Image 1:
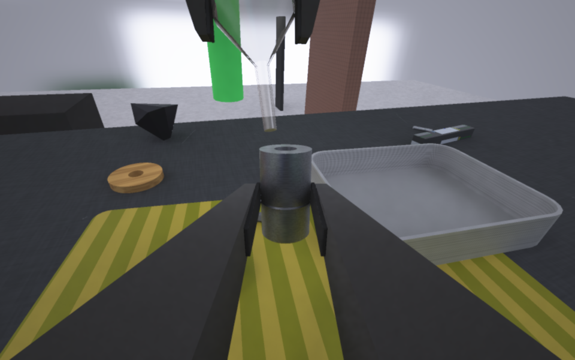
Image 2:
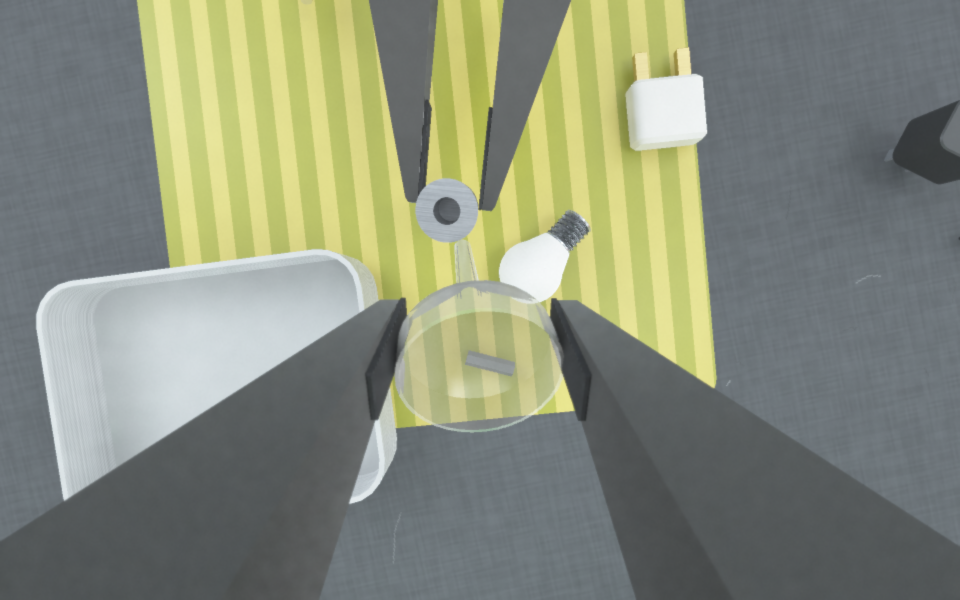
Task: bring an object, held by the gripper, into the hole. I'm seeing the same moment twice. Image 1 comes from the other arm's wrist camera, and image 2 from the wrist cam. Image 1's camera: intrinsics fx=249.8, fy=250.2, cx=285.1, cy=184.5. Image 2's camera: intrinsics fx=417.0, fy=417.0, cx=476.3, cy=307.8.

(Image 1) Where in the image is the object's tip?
x=270, y=130
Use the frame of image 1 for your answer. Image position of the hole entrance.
x=285, y=148
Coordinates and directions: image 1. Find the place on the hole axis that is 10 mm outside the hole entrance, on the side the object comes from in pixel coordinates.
x=285, y=122
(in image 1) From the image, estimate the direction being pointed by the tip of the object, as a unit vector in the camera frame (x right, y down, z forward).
[0.13, 0.99, -0.01]
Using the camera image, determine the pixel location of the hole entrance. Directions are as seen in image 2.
x=446, y=211
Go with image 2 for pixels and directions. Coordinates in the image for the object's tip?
x=462, y=247
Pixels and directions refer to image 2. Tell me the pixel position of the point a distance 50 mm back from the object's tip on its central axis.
x=476, y=345
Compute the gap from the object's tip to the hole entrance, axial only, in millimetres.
6.1 mm
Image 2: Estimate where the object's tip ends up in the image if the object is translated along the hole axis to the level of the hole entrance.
x=463, y=244
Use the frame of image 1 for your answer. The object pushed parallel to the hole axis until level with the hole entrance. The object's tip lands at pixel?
x=270, y=144
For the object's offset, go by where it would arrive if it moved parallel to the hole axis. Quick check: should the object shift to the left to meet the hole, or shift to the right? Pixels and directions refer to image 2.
It should shift to the left.
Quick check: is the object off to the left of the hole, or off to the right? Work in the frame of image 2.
It's off to the right.
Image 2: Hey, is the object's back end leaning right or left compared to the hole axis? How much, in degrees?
right, 5.6°
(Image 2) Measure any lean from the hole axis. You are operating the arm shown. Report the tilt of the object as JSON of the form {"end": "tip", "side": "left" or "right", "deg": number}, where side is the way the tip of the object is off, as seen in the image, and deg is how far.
{"end": "tip", "side": "left", "deg": 5.6}
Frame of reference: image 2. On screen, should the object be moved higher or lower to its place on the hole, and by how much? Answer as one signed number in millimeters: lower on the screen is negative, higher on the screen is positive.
+11.3 mm
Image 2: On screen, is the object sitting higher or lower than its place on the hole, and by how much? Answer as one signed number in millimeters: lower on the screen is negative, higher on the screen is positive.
-11.3 mm
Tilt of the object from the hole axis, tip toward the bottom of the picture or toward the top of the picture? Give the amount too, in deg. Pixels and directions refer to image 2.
up, 19.6°
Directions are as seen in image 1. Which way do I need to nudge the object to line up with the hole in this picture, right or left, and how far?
Right, 6.2 mm
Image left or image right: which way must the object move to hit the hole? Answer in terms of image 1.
Image right
